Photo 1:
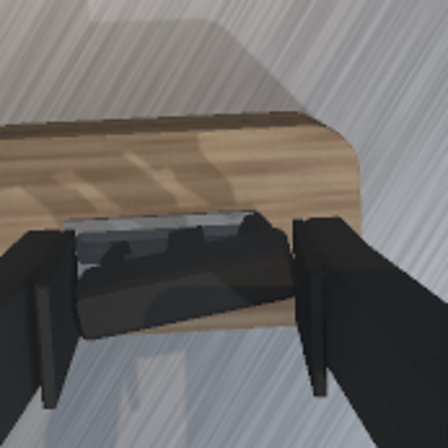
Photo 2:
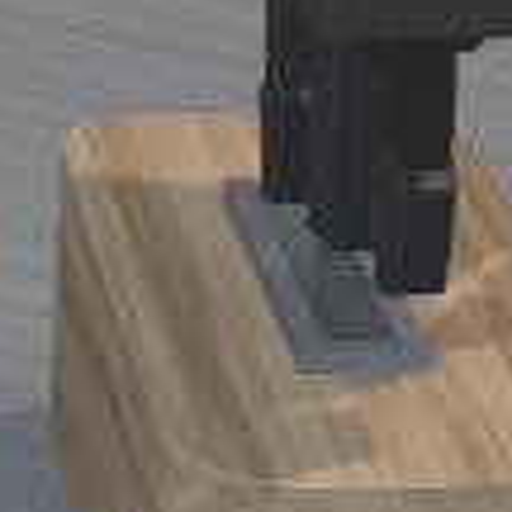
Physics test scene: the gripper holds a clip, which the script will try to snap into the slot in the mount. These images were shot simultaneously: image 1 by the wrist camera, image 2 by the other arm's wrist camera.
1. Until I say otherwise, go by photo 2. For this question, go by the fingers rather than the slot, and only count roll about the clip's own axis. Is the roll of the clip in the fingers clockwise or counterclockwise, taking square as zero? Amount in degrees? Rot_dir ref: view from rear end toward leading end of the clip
counterclockwise, 10 deg
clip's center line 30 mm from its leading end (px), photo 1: (185, 287)
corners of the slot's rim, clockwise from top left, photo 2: (253, 188), (323, 189), (400, 341), (323, 341)
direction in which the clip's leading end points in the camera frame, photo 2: [-0.04, 0.86, 0.51]
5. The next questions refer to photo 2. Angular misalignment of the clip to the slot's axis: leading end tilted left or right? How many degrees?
right, 3 deg
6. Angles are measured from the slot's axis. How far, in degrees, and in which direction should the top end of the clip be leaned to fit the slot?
3° to the right
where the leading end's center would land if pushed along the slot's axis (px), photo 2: (347, 283)
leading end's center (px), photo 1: (188, 241)
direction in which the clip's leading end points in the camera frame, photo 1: [0.01, -0.17, 0.99]
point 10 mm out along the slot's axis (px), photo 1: (165, 256)
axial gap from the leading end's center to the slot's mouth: 3.6 mm
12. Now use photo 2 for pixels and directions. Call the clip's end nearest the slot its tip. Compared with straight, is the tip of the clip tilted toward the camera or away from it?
The tip is tilted 4° toward the camera.
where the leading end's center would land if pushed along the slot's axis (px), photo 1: (187, 237)
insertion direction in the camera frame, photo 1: [-0.08, -0.13, 0.99]
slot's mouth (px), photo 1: (163, 244)
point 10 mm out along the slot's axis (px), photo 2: (332, 146)
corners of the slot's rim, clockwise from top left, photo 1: (76, 232), (248, 223), (249, 255), (77, 265)
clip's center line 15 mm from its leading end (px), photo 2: (357, 58)
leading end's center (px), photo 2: (350, 241)
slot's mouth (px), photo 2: (323, 261)
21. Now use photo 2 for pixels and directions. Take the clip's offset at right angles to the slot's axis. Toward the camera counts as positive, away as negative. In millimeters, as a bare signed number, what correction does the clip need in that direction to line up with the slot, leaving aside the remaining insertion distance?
-4.2
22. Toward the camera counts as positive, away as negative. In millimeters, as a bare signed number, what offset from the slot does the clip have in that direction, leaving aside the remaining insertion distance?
4.2
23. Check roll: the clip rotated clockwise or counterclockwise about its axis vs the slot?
counterclockwise
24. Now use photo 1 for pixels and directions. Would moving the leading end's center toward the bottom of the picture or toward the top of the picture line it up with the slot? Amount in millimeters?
down, 1.3 mm
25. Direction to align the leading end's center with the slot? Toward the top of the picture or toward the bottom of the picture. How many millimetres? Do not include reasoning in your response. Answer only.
down, 1.3 mm
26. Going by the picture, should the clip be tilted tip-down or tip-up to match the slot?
tip-down
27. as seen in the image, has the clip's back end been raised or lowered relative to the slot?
it's been lowered.
